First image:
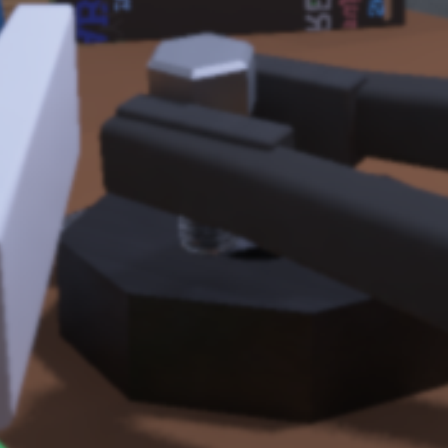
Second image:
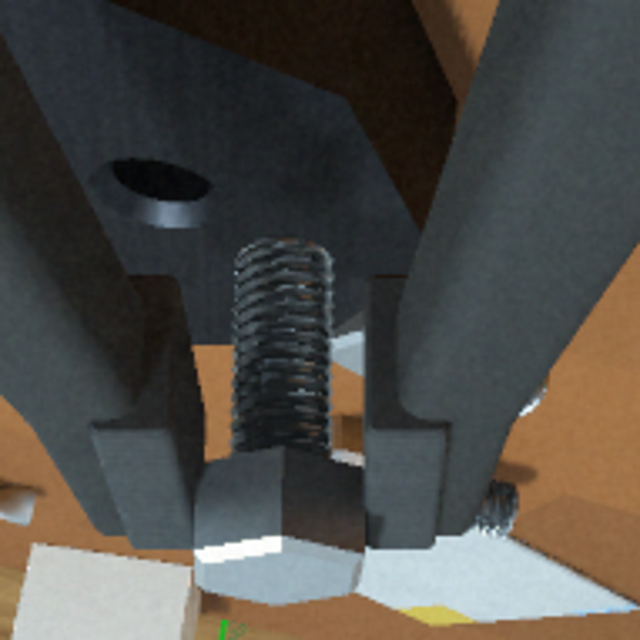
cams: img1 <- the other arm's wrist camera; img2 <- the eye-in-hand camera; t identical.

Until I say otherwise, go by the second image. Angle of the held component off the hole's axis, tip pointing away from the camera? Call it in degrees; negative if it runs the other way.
5

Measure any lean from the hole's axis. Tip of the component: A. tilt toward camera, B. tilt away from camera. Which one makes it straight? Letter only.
A

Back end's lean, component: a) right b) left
a

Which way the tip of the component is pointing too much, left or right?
It points too much to the left.

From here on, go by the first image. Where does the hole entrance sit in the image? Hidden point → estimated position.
(256, 246)

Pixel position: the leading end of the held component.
(210, 241)

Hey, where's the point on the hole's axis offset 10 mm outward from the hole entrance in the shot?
(256, 192)

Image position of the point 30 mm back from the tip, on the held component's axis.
(202, 75)

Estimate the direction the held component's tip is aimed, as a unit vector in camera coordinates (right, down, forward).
[0.04, 0.93, 0.37]

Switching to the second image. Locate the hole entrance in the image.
(157, 194)

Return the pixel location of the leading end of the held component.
(284, 258)

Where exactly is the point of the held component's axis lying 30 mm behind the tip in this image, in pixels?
(278, 538)

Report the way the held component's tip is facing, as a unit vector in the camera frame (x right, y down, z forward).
[0.00, -0.92, 0.39]

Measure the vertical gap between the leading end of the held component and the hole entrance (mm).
5.2 mm

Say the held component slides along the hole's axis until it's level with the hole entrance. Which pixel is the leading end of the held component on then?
(292, 213)

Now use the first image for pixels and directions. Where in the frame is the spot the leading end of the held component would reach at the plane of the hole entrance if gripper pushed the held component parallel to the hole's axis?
(210, 271)
